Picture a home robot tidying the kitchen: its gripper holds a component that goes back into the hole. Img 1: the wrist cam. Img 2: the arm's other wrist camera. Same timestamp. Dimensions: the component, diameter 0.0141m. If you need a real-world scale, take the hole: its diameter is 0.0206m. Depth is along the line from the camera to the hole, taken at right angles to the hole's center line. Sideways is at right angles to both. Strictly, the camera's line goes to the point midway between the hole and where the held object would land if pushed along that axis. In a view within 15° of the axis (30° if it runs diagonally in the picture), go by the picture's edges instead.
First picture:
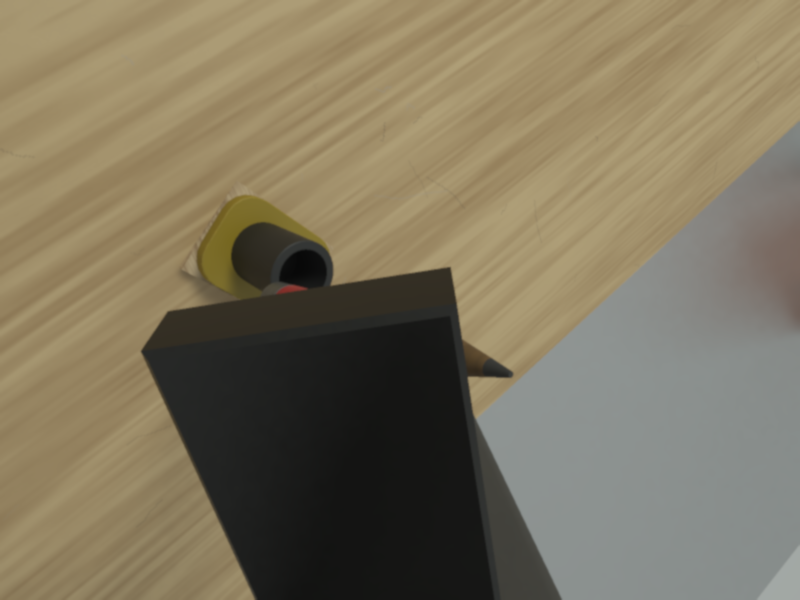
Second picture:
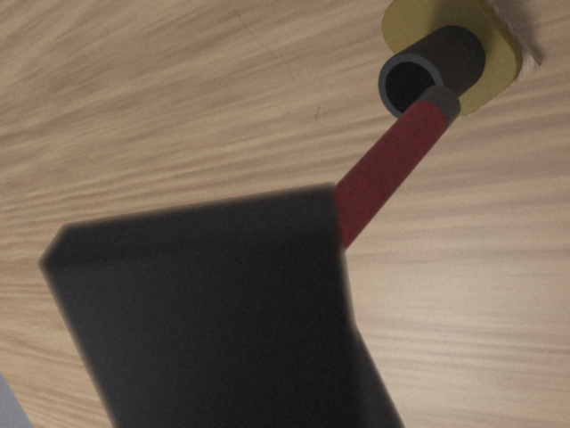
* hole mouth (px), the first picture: (303,275)
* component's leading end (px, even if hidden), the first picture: (276,301)
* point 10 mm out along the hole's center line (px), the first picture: (316,282)
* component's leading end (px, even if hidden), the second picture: (442,102)
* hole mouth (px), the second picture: (410,89)
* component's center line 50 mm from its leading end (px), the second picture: (365,189)
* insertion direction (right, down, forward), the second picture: [0.61, -0.47, 0.64]
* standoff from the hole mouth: 10.2 mm
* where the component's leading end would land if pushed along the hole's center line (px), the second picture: (454,92)
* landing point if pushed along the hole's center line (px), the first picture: (264,293)
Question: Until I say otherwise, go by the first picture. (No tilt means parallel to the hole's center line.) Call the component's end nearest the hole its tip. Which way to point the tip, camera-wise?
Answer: Toward the camera.
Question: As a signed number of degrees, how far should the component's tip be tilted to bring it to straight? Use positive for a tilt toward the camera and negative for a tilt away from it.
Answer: +6°
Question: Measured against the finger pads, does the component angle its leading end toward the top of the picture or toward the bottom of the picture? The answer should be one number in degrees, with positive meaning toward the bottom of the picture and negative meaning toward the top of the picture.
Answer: 9
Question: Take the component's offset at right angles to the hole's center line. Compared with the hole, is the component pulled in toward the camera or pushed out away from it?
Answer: Pulled in
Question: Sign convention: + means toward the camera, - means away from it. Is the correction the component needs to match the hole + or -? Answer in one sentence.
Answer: The correction is -.
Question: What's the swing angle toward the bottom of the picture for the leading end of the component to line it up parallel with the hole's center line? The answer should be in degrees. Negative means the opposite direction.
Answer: -7
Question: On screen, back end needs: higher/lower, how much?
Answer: Lower, 7°
